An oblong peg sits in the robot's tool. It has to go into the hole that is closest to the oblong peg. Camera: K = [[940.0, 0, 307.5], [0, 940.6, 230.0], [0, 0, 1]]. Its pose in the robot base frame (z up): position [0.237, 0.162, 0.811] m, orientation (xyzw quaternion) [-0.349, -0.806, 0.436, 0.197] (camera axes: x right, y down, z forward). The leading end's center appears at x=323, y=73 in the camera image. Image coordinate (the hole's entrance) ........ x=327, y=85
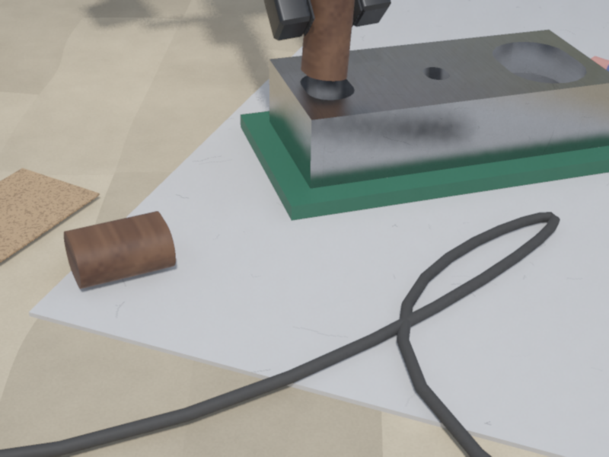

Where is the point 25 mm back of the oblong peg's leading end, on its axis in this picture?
x=329, y=11

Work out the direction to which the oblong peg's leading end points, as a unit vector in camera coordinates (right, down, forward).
[-0.08, 0.91, 0.40]

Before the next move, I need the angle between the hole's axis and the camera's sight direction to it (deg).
65.9°

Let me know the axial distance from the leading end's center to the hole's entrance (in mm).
4 mm

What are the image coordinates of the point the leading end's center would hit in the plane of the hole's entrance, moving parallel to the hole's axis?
x=323, y=81

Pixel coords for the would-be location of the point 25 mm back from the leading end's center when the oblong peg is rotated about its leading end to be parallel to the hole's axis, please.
x=325, y=14

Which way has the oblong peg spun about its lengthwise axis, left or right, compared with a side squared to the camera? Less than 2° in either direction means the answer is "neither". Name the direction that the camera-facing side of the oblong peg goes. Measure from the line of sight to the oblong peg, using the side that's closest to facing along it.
Right

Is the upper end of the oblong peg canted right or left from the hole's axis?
Right

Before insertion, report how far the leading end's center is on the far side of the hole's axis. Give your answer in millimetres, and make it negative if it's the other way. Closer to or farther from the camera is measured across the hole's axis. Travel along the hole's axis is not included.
4

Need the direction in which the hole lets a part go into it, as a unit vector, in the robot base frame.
[0.00, 0.00, -1.00]

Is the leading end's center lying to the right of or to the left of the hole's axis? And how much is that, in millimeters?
Left, 2 mm

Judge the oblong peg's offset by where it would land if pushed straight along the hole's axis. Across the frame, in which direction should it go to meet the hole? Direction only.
right

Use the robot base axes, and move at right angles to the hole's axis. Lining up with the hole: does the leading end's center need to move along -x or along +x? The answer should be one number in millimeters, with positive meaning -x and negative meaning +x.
-2

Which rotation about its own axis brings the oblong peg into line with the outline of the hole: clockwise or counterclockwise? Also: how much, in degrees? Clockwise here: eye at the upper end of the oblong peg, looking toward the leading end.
Clockwise, 0.9°

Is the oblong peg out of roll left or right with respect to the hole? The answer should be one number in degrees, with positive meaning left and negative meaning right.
-0.9

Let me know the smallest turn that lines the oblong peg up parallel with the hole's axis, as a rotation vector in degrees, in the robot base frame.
[-4, 9, 0]

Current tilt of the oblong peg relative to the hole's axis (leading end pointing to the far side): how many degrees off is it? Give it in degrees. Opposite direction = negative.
-9.5

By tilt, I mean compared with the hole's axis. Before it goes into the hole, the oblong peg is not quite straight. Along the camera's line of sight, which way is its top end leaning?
Away from the camera
